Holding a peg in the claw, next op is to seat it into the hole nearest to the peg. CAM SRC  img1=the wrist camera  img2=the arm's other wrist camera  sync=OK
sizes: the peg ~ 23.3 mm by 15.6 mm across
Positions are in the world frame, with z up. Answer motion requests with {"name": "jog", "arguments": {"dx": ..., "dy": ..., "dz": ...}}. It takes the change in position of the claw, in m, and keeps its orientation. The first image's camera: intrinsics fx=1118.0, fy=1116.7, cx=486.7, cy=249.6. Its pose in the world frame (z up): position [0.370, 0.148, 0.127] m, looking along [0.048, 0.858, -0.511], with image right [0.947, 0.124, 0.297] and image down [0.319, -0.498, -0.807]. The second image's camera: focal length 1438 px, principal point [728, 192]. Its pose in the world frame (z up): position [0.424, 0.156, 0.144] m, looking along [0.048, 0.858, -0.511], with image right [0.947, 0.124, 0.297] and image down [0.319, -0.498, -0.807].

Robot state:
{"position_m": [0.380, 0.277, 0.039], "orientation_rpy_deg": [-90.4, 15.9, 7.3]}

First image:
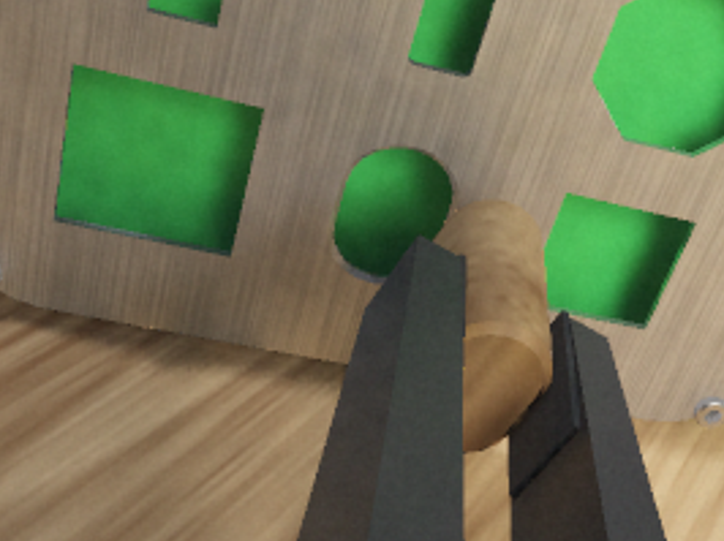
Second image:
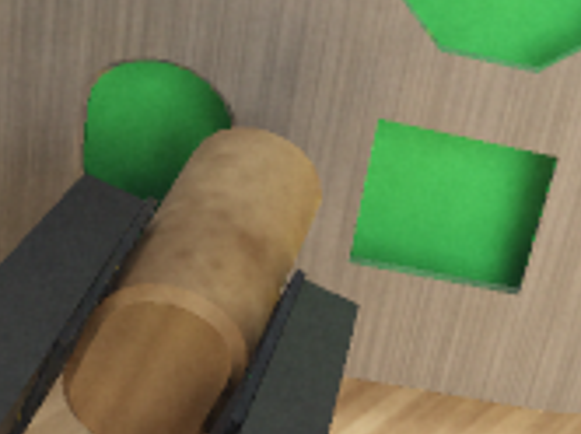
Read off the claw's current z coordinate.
0.039 m
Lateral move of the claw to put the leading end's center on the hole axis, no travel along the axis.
{"name": "jog", "arguments": {"dx": -0.012, "dy": -0.003, "dz": -0.003}}
